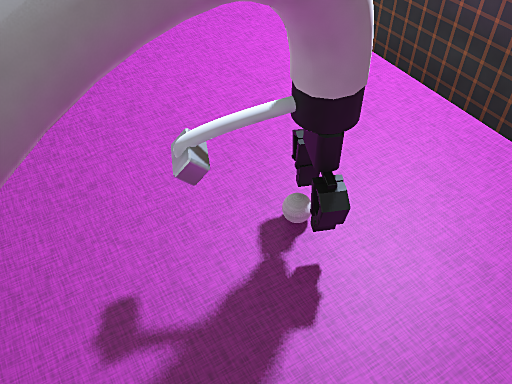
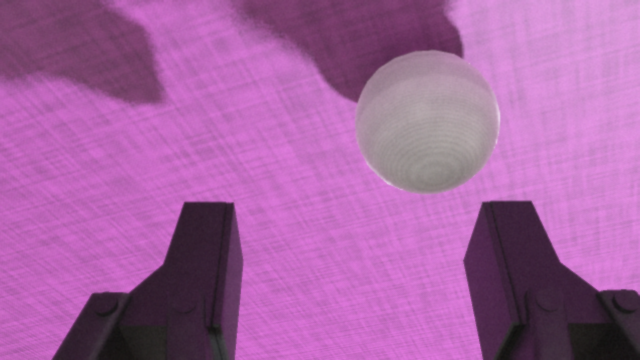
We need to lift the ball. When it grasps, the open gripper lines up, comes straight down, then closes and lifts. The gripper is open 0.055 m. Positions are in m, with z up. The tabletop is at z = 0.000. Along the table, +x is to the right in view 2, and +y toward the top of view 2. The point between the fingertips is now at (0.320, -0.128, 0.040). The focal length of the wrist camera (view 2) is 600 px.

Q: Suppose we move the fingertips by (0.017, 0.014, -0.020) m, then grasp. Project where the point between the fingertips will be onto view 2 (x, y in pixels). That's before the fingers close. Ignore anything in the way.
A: (424, 131)

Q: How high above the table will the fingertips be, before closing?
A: 0.020 m

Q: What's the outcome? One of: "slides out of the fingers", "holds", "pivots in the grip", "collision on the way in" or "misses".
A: holds
